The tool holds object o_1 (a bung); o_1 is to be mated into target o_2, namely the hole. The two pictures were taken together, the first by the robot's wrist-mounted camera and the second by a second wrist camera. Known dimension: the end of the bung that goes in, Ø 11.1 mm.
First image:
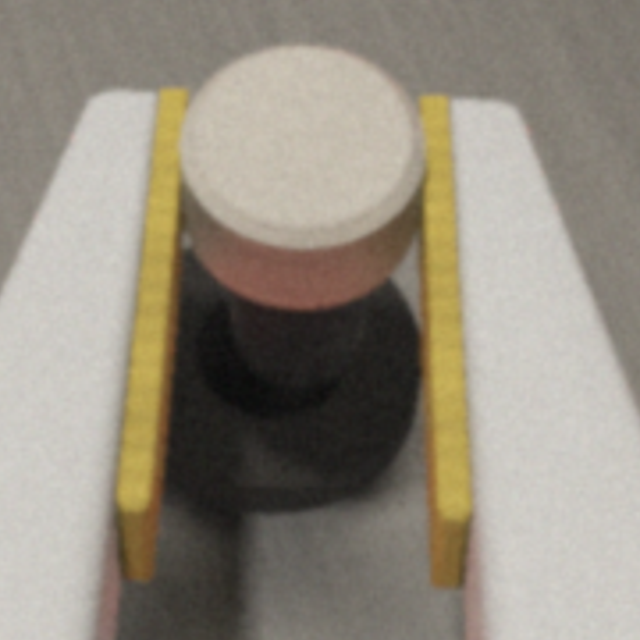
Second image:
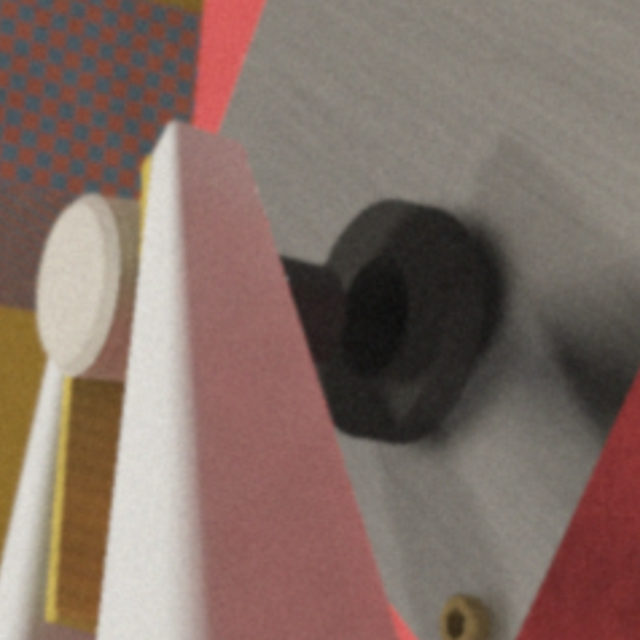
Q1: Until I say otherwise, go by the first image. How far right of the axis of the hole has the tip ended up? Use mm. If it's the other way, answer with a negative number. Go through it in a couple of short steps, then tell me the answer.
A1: Tip at (298, 330), hole at (271, 351)
Gap along the axis ≈ 8.1 mm
Pushed straight in, it lands at (293, 388)
Its miss has a component of 24.3 px right
Scale that way ≈ 13.24 px/mm
Offset = 24.3 / 13.24 = 1.8 mm
Final answer: 1.8
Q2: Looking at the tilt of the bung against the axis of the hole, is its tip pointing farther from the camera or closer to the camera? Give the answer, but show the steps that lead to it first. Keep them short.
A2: If it were straight, the bung would be seen about 32° from end-on
It's seen about 29° from end-on
Its rear end leans 32 - 29 = 3° closer to the camera, so its tip points farther from the camera
Final answer: farther
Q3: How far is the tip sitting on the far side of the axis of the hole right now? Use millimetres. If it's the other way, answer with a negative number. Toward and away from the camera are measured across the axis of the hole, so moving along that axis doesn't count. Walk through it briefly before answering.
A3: The first image: tip at (298, 330), hole at (271, 351)
The second image: tip at (317, 315), hole at (373, 317)
Let g be the gap along the axis, d the offset away from the first image's camera, and s the offset to the right in the first image
s ≈ 1.8 mm
In the first image it looks 1.6 mm out along the axis: 0.53 g + 0.85 d - 0.01 s = 1.6
In the second image it looks 4.9 mm out along the axis: 0.84 g + 0.4 d - 0.37 s = 4.9
Solving: g = 8.1 mm, d = -3.2 mm
Final answer: -3.2
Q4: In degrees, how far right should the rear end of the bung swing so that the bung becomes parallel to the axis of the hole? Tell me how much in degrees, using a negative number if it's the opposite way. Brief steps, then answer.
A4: Tip at (298, 330)
20 mm back along its center line: (302, 177)
If it were straight, that would be at (310, 164)
The difference has a component of 7.4 px left
At about 15.46 px/mm, that's 7.4 / 15.46 = 0.5 mm
Its rear end leans asin(0.5 / 20) = 1° that way, so its tip points right
Final answer: 1
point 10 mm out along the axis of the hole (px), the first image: (276, 278)
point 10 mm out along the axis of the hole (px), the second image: (282, 299)
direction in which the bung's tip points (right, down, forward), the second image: [0.90, 0.14, 0.42]
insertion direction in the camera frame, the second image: [0.90, 0.19, 0.40]
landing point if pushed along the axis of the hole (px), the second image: (391, 329)
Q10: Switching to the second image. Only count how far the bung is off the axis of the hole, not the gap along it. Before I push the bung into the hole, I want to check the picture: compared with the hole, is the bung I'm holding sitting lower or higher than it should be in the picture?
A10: lower
